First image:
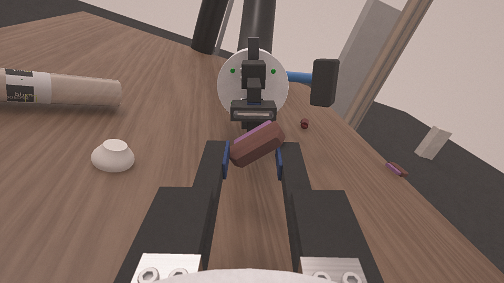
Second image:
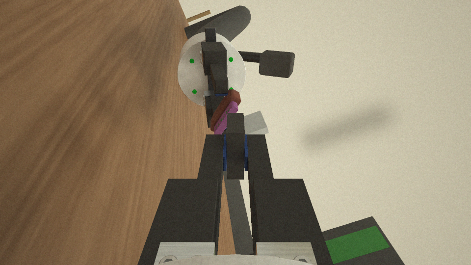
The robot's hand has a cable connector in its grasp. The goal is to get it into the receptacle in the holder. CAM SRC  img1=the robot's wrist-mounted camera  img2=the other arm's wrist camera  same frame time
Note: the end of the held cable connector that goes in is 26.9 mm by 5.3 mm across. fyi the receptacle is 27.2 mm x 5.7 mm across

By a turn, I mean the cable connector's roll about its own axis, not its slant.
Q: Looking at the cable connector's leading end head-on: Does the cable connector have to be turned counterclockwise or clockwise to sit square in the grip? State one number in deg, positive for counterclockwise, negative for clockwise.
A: 31
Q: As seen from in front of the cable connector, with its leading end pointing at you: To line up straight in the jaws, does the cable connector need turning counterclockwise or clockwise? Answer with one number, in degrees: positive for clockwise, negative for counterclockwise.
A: -31
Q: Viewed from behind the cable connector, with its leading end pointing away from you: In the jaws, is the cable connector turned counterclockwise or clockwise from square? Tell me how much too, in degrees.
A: Counterclockwise, 31 degrees
